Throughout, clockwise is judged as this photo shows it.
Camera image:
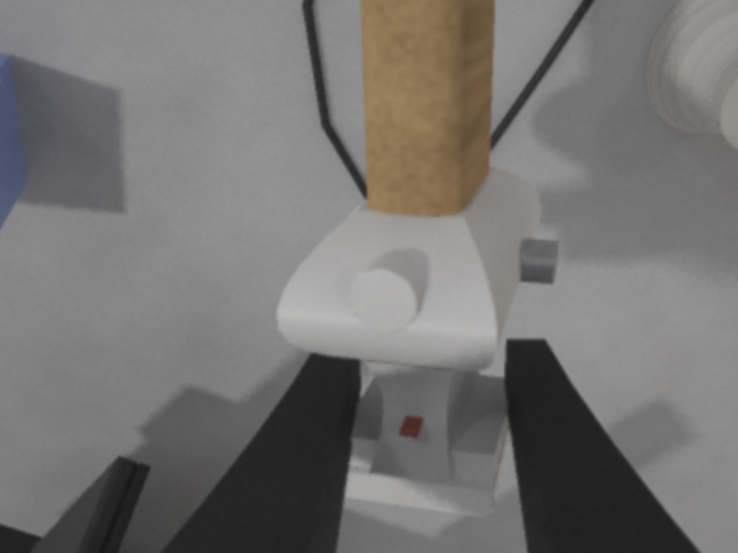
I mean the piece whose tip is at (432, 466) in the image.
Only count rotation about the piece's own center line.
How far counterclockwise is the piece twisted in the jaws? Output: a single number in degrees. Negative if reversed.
-12

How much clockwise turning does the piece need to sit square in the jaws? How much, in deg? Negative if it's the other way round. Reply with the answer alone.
-12
